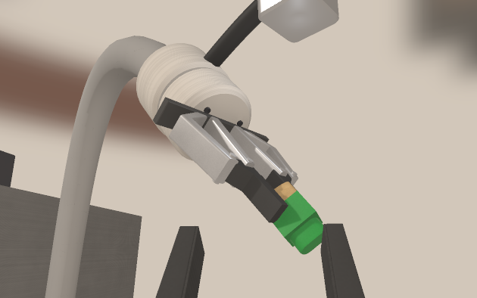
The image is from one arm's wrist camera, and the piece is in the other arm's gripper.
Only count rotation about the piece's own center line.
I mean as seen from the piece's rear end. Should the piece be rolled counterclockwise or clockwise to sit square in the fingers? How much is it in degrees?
clockwise, 25 degrees

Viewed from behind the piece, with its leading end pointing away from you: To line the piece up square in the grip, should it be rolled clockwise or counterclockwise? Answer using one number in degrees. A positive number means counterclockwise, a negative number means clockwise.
-25

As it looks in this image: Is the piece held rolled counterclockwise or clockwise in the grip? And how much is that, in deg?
clockwise, 25 degrees
